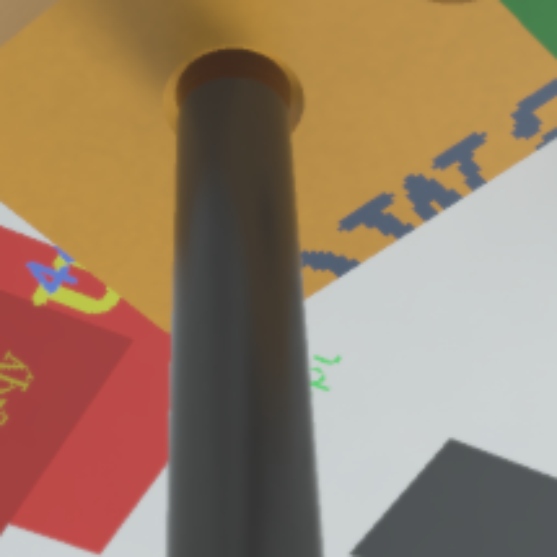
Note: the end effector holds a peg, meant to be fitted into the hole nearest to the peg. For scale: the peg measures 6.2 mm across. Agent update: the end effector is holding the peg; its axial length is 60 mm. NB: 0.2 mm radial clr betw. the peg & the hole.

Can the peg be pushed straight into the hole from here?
Yes. It's lined up and straight, so slide it straight in.
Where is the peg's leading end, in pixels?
(233, 123)
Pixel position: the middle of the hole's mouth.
(233, 103)
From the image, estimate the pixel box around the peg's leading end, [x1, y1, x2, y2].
[176, 77, 290, 167]
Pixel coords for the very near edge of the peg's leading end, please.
(232, 77)
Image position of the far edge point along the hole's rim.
(234, 148)
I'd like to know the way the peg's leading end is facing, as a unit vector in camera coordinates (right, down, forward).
[0.02, -0.50, 0.87]
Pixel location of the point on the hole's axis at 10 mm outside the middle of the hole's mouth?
(236, 226)
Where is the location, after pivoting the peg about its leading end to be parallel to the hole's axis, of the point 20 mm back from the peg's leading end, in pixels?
(240, 414)
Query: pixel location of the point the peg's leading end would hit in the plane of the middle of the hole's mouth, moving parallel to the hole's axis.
(232, 103)
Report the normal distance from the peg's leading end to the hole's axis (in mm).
0.1 mm
